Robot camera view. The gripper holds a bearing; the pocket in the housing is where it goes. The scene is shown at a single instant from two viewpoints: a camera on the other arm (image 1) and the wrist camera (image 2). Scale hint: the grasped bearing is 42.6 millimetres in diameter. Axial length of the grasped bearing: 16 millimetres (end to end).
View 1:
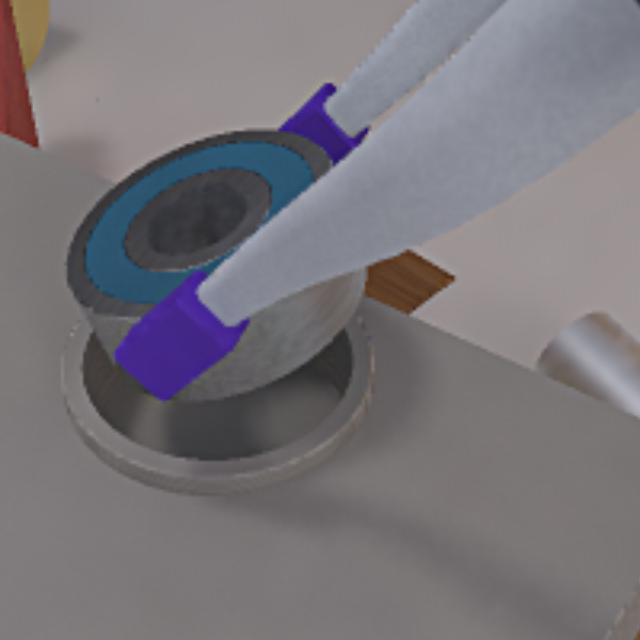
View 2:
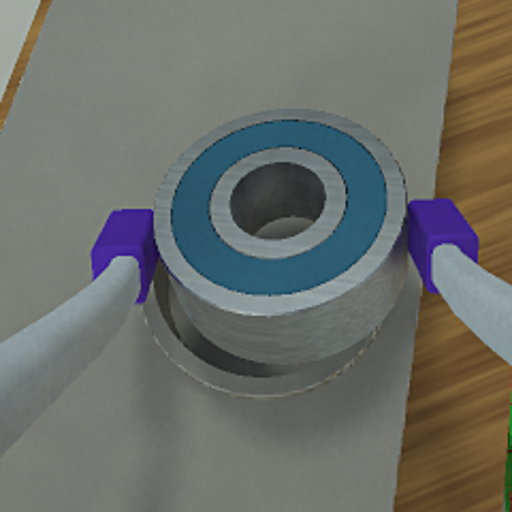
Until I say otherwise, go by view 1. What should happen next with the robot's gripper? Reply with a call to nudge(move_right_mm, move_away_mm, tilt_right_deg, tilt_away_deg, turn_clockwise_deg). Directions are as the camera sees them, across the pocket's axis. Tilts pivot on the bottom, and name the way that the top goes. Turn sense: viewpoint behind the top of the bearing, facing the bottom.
nudge(-3.2, -4.3, 18, -4, 0)
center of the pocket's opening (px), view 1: [218, 358]
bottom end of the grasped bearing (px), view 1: [235, 302]
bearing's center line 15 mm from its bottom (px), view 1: [199, 224]
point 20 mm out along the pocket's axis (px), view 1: [211, 257]
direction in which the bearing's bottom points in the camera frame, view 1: [0.31, 0.59, 0.74]
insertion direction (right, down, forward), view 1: [0.00, 0.58, 0.81]
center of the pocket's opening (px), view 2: [263, 259]
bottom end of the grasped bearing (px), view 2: [289, 253]
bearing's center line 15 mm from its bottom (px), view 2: [278, 203]
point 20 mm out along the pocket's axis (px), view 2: [254, 228]
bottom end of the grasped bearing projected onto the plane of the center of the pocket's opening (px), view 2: [291, 264]
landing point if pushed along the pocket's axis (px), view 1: [237, 338]
